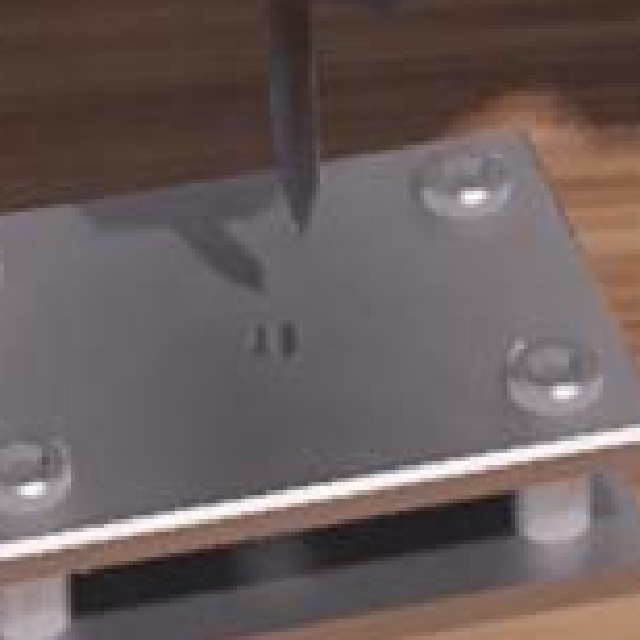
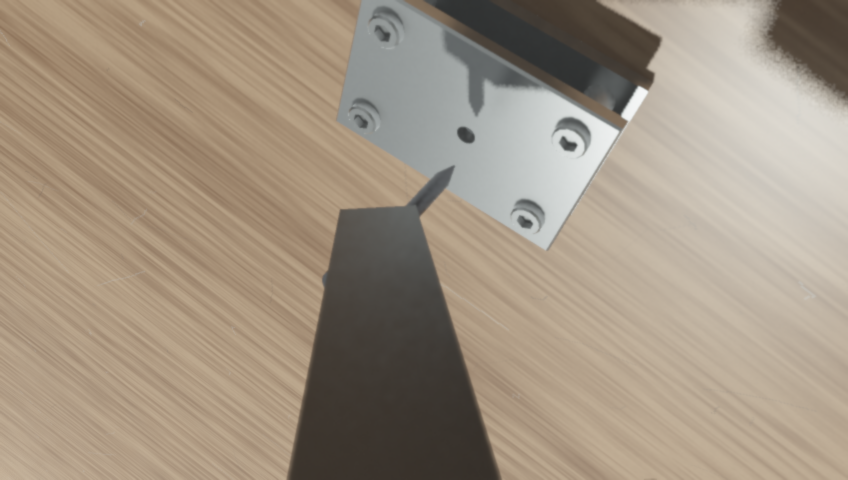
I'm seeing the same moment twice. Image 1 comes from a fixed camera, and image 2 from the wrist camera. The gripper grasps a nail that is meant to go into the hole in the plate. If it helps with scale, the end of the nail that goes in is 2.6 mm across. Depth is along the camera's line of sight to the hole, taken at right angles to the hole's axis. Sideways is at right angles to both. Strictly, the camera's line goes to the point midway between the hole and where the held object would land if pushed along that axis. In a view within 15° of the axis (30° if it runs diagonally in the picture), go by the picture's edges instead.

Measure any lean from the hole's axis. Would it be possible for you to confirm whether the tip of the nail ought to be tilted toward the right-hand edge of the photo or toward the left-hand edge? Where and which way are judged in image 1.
It ought to be tilted toward the left-hand edge.
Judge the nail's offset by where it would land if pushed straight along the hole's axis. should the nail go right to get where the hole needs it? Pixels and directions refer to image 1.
no
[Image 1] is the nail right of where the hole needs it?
yes
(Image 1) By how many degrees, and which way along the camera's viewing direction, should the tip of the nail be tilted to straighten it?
4° away from the camera
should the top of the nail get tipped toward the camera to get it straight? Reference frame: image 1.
yes
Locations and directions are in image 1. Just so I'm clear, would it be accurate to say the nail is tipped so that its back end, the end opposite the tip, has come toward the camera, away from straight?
No
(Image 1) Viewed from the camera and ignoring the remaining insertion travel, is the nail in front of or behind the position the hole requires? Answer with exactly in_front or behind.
behind
